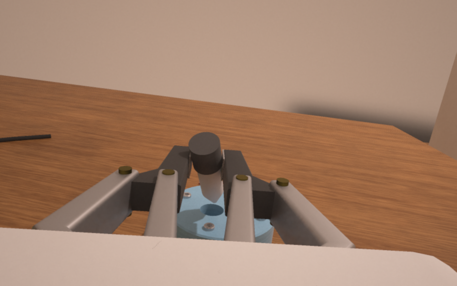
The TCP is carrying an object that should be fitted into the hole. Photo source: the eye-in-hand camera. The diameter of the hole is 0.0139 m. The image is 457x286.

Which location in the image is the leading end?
(214, 200)
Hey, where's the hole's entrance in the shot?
(211, 209)
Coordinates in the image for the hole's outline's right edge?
(223, 210)
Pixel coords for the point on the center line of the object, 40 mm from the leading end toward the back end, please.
(206, 155)
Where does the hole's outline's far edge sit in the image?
(212, 203)
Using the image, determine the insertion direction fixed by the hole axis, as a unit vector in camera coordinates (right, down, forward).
[-0.10, 0.96, 0.27]
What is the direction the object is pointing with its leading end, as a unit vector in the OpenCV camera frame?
[0.06, 0.69, 0.72]
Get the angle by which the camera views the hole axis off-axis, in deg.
61 degrees
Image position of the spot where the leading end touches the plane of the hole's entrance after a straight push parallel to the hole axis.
(213, 208)
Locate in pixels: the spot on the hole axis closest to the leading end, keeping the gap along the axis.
(212, 201)
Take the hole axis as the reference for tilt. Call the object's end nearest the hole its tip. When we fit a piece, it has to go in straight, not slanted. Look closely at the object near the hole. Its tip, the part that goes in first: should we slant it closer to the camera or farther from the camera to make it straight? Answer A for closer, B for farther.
A
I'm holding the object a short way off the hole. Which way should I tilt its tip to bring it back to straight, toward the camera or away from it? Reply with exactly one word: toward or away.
toward
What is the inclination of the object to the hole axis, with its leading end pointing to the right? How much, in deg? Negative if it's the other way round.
+9
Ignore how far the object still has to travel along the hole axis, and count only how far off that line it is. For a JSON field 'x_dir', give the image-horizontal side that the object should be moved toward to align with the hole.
left
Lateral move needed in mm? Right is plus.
-1.0 mm
